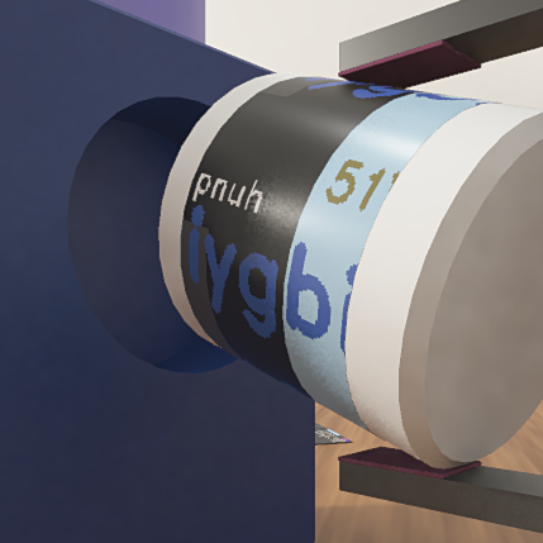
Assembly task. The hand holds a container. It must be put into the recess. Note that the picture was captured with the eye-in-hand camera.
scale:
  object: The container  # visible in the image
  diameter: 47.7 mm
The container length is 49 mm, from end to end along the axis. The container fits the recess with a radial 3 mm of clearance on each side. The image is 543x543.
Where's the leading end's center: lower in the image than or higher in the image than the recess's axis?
Higher
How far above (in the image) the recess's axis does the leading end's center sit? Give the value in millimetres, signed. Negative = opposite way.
1.6
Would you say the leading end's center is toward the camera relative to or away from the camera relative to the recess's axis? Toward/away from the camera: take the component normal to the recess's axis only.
Toward
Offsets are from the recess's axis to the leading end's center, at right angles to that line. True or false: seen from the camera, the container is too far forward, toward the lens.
True
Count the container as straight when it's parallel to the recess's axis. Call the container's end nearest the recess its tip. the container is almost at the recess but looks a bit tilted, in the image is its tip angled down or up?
its tip is angled up.
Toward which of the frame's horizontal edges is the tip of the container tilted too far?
Toward the top edge
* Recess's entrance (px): (197, 237)
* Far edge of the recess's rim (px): (289, 223)
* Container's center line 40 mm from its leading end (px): (466, 285)
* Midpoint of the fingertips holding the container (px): (360, 268)
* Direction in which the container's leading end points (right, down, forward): [-0.73, -0.32, 0.60]
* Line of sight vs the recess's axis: 39°
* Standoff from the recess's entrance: 22.7 mm
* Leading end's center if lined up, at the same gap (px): (278, 226)
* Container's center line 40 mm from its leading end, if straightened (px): (481, 188)
